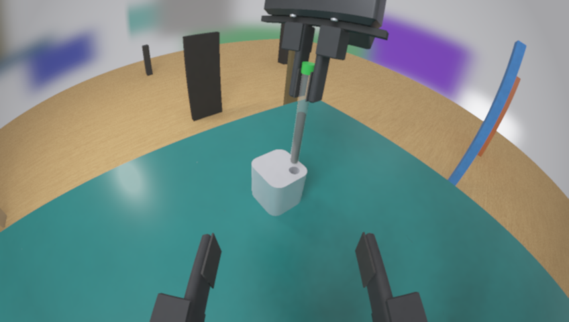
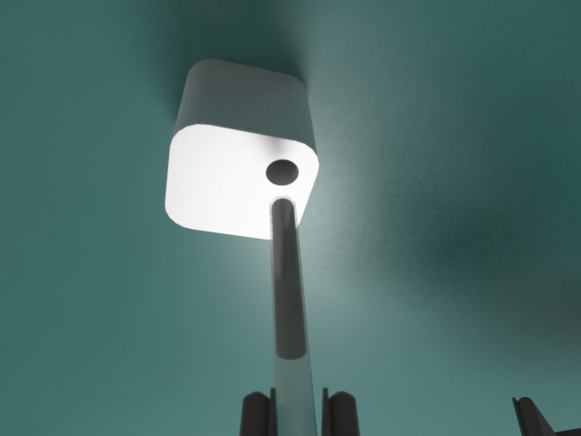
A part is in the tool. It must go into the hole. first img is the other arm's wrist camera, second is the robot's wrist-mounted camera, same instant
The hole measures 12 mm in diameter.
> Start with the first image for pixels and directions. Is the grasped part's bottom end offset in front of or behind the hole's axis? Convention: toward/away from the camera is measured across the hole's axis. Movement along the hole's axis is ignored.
In front

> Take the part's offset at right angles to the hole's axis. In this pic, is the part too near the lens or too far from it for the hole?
Too near

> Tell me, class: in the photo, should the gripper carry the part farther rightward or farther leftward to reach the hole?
It should carry it farther rightward.

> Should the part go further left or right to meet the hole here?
right
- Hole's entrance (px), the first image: (294, 170)
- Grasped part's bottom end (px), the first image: (293, 162)
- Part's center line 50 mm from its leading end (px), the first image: (300, 119)
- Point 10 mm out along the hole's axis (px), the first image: (295, 163)
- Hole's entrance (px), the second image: (282, 172)
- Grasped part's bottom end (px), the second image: (282, 204)
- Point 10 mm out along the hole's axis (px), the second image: (283, 190)
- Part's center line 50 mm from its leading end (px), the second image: (290, 330)
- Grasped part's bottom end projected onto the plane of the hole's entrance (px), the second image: (281, 179)
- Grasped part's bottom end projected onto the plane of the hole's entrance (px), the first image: (292, 171)

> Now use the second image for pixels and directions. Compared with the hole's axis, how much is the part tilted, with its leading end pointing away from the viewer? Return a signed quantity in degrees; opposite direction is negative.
0

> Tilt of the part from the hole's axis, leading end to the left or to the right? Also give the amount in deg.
0 degrees
